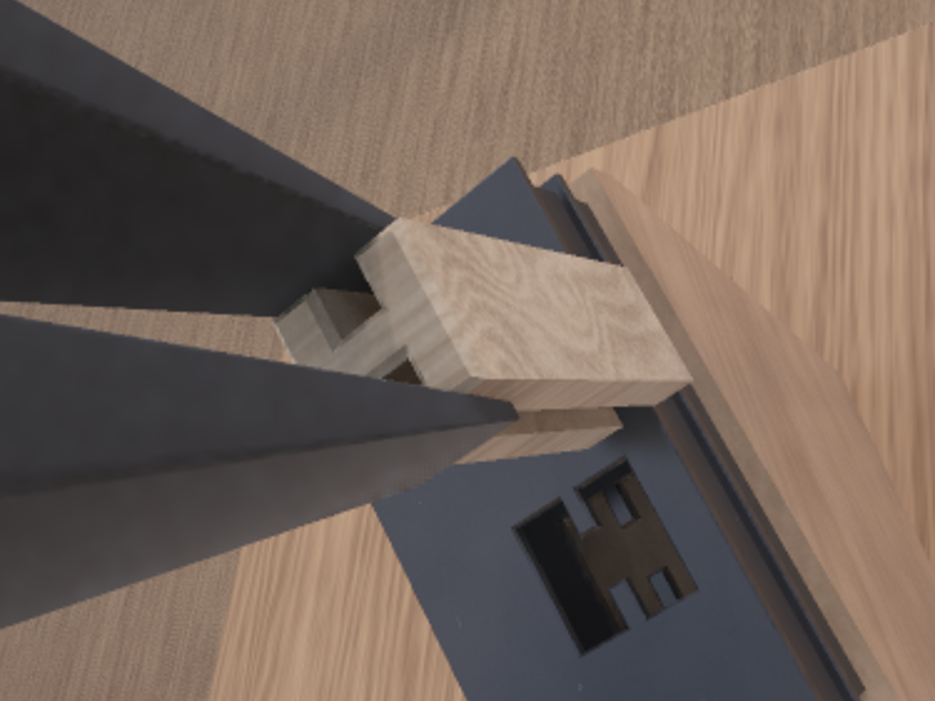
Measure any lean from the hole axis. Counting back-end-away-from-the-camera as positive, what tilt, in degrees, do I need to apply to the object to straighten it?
2 degrees

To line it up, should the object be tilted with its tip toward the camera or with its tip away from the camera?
Tilt it 2° with its tip toward the camera.

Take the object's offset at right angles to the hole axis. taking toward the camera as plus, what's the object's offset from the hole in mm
+6.1 mm

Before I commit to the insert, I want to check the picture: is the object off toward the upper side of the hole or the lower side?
It's off toward the upper side in the picture.
